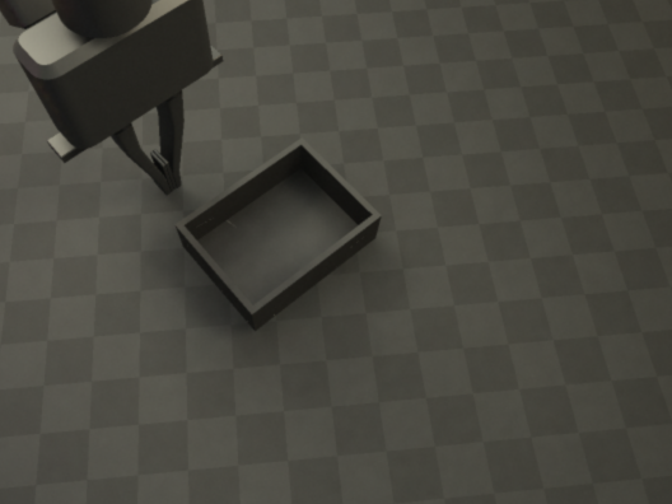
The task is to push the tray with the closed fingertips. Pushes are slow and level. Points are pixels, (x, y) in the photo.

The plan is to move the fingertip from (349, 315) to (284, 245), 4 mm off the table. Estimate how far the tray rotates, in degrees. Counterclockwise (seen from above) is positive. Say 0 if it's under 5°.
0
